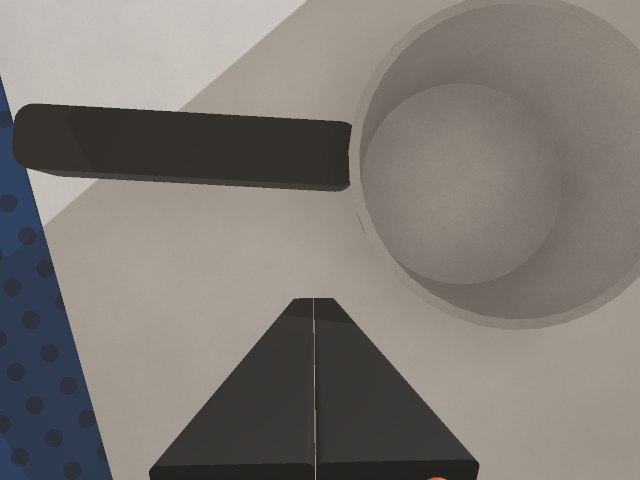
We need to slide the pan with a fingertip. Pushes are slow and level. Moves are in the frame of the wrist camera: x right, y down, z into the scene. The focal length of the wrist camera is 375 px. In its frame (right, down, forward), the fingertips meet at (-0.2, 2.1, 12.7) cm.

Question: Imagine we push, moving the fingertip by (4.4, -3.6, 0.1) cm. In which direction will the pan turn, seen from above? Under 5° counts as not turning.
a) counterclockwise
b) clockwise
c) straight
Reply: c

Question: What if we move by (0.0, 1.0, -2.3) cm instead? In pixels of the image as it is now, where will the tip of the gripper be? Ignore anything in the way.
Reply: (312, 352)

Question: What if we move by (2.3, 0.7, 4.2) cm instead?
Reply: (366, 302)

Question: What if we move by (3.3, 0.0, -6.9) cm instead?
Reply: (521, 376)
